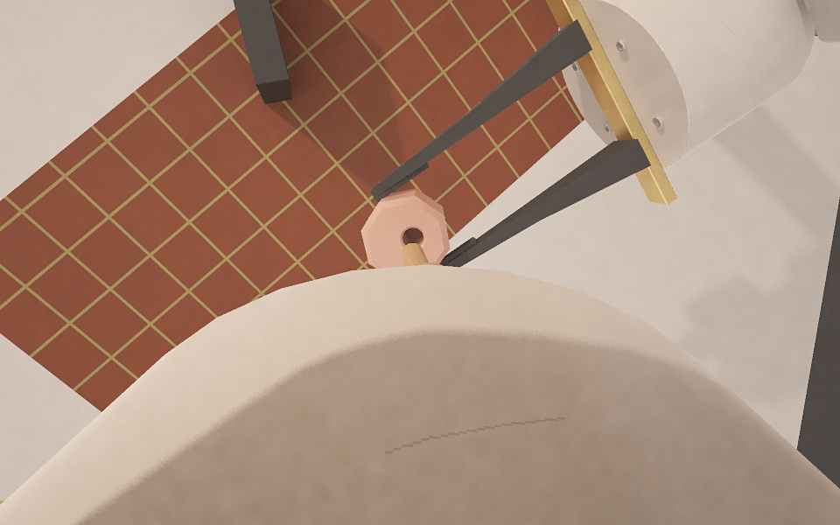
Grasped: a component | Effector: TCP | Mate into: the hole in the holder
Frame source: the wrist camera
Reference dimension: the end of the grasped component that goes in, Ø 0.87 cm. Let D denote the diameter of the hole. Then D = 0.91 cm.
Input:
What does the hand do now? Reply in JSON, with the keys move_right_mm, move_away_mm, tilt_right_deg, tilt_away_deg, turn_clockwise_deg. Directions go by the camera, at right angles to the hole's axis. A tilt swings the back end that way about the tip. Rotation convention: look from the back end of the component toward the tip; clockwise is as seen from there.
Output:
{"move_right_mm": -0.5, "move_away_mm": -2.8, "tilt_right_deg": -8, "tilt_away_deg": 1, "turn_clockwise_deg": 0}

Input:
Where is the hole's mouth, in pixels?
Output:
(413, 238)

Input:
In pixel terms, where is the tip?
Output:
(412, 253)

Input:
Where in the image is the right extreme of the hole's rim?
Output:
(423, 240)

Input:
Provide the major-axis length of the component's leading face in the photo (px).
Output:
22 px

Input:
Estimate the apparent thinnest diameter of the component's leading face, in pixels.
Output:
21 px

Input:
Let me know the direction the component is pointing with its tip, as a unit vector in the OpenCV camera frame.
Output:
[-0.12, -0.31, 0.94]

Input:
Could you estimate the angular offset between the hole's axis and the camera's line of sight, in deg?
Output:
15°

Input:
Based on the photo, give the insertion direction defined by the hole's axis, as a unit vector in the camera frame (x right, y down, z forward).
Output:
[0.02, -0.31, 0.95]

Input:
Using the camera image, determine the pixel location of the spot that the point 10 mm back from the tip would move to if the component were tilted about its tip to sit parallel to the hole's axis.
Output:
(411, 261)

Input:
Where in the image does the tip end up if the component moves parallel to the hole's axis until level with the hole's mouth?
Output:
(413, 245)

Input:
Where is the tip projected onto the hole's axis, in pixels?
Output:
(412, 246)
